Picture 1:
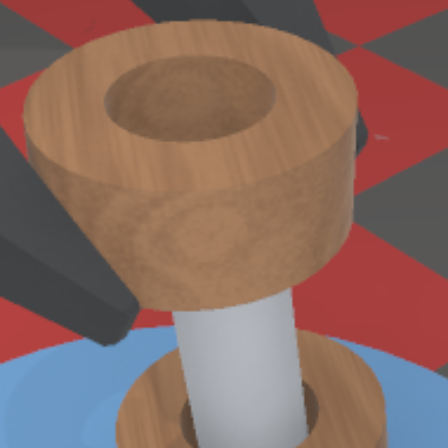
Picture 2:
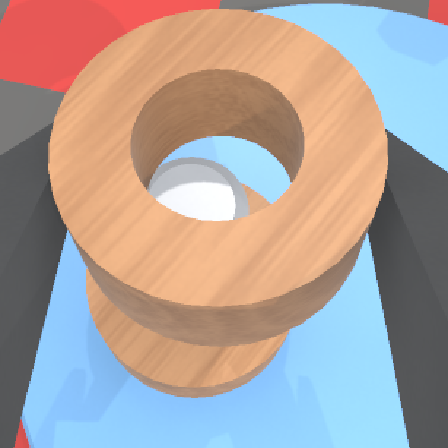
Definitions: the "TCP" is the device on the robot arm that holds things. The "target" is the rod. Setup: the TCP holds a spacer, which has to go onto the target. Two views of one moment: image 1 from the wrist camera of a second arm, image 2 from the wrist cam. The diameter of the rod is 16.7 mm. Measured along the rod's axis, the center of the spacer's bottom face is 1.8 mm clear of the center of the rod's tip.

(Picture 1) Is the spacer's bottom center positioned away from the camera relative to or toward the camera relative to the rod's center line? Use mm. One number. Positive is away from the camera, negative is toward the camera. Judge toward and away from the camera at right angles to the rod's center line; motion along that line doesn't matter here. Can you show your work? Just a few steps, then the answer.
Picture 1: bottom at x=195, y=211, rod at x=217, y=207
Picture 2: bottom at x=220, y=200, rod at x=191, y=204
Let g be the gap along the axis, d the offset away from picture 1's camera, and s the offset to the right in picture 1
s ≈ -3.0 mm
In picture 1 it looks 0.0 mm out along the axis: 0.84 g + 0.55 d + 0.01 s = 0.0
In picture 2 it looks 0.4 mm out along the axis: 0.35 g - 0.64 d + 0.69 s = 0.4
Solving: g = 1.9 mm, d = -2.8 mm
So: -2.8

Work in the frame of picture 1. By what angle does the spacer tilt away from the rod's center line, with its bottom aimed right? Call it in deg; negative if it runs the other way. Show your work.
Bottom at x=195, y=211
10 mm back along its center line: x=191, y=144
If it were straight, that would be at x=185, y=143
The difference has a component of 6.7 px right
At about 8.09 px/mm, that's 6.7 / 8.09 = 0.8 mm
Its back end leans asin(0.8 / 10) = 5° that way, so its bottom points left
So: -5

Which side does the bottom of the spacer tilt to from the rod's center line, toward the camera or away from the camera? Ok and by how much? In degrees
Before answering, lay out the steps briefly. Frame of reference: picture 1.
Bottom at x=195, y=211
10 mm back along its center line: x=191, y=144
If it were straight, that would be at x=185, y=143
The difference has a component of 1.2 px toward the camera
At about 4.12 px/mm, that's 1.2 / 4.12 = 0.3 mm
Its back end leans asin(0.3 / 10) = 2° that way, so its bottom points away from the camera
So: away, 2°
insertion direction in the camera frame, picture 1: [-0.03, 0.77, 0.63]
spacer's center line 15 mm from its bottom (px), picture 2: x=217, y=148
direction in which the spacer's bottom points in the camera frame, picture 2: [0.03, 0.50, 0.86]
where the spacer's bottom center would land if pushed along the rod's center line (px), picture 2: x=219, y=205
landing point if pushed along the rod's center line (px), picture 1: x=196, y=223

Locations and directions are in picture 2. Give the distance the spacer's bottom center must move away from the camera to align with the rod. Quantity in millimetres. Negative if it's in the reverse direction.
0.1

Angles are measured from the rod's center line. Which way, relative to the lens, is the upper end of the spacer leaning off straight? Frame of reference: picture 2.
Away from the lens

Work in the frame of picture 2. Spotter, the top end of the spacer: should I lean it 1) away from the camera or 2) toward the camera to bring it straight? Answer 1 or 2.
2
